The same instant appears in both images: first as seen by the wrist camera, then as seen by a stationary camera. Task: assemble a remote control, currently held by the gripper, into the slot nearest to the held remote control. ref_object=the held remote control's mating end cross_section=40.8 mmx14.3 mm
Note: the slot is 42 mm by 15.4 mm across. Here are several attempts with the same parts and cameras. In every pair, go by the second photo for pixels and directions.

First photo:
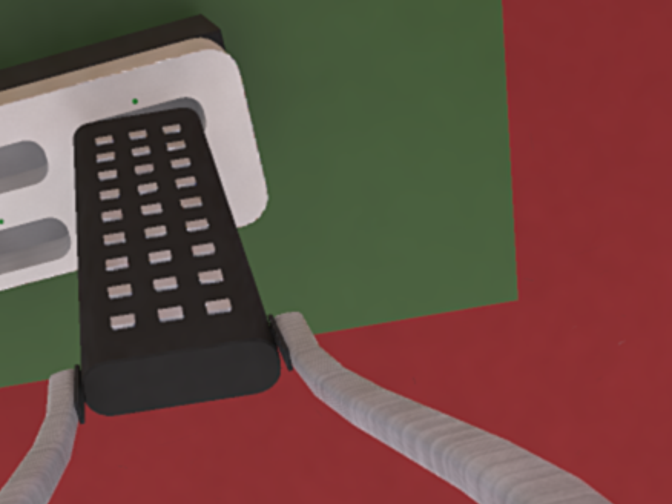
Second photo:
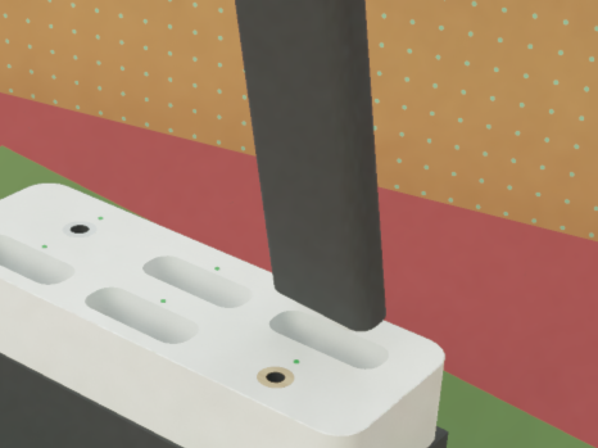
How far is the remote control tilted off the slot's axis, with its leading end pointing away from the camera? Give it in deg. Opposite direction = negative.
9

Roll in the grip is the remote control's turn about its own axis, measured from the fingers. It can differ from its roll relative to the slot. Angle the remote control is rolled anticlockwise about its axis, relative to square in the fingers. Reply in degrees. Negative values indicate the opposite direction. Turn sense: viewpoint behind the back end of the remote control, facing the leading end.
-6

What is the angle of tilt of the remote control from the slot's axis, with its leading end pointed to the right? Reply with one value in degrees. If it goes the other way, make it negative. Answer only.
7

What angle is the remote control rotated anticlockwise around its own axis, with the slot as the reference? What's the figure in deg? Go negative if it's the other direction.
-6

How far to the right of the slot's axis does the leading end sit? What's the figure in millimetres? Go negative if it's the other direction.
-0.6

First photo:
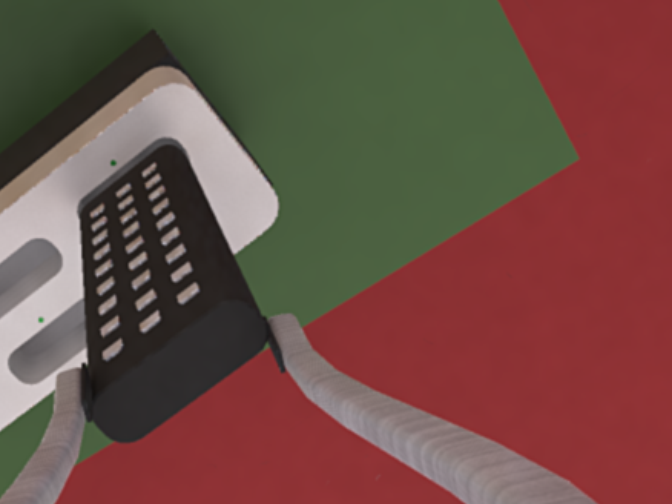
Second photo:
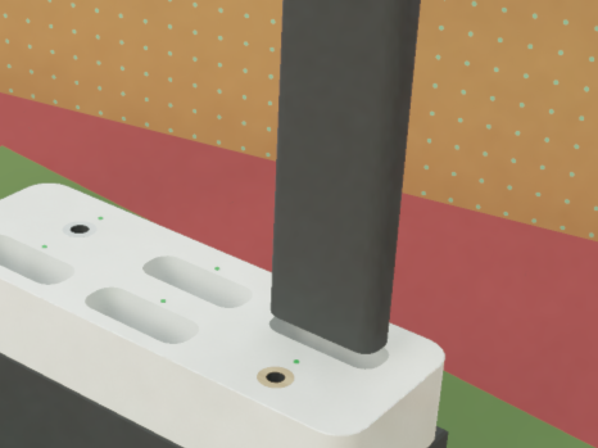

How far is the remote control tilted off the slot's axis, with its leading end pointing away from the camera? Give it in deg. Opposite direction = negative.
0

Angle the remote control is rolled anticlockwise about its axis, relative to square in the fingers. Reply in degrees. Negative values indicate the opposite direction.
24

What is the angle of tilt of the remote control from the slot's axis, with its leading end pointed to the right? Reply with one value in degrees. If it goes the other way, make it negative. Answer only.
0

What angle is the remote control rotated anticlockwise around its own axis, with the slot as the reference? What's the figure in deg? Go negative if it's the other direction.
0

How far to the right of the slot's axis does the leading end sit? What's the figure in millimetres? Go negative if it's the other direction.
-0.4
